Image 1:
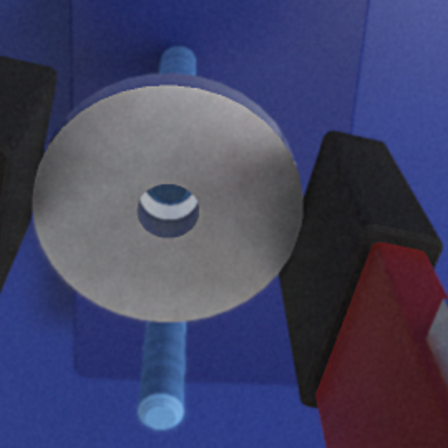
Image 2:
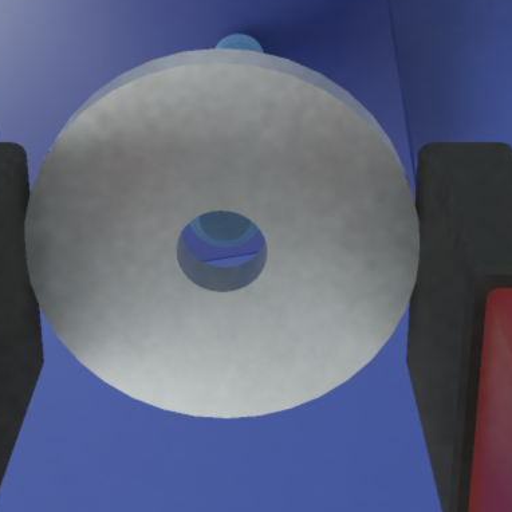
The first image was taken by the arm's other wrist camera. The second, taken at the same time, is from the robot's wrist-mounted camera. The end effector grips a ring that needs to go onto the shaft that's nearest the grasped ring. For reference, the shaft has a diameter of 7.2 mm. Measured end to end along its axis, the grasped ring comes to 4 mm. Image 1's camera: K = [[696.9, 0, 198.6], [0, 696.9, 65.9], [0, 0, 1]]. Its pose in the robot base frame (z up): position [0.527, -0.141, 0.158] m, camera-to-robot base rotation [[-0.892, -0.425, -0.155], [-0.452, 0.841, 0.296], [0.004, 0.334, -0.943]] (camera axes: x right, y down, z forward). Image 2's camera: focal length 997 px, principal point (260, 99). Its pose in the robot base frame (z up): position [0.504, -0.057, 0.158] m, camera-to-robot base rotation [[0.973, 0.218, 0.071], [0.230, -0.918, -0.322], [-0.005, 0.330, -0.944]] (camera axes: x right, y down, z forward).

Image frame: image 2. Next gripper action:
It's lined up and straight, so slide it straight on.
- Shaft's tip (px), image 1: (169, 186)
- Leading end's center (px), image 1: (169, 193)
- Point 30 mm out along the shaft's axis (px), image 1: (158, 345)
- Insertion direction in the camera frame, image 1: [0.00, -0.33, 0.94]
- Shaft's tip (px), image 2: (224, 218)
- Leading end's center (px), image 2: (224, 228)
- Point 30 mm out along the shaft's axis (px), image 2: (207, 426)
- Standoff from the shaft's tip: 1.9 mm
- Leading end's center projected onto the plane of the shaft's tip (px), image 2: (224, 219)
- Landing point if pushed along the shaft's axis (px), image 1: (169, 186)
